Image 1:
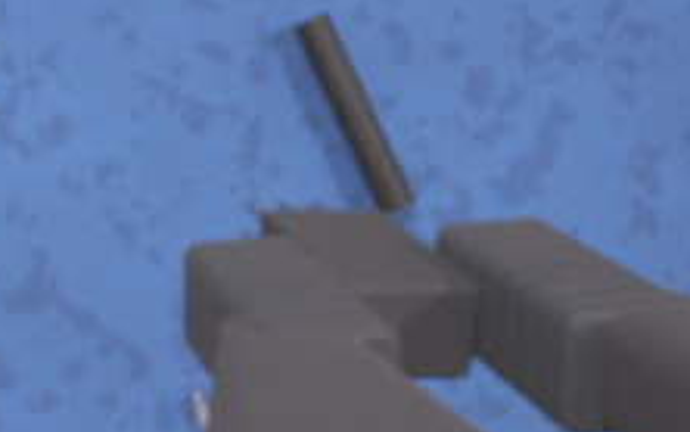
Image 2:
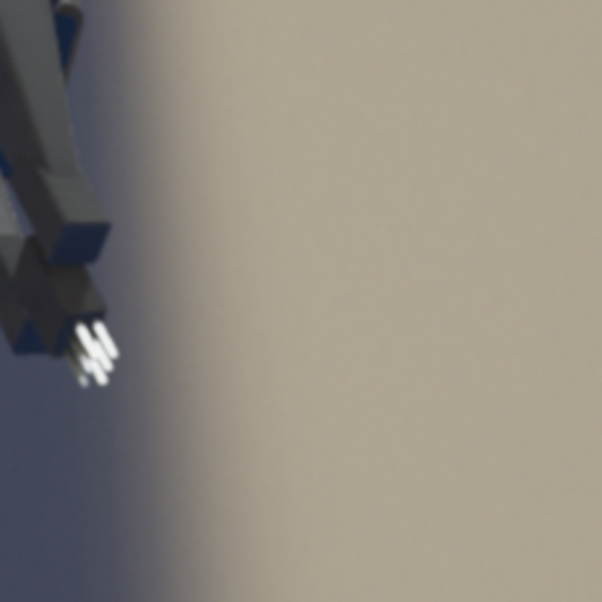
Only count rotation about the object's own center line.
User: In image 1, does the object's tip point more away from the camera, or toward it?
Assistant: away
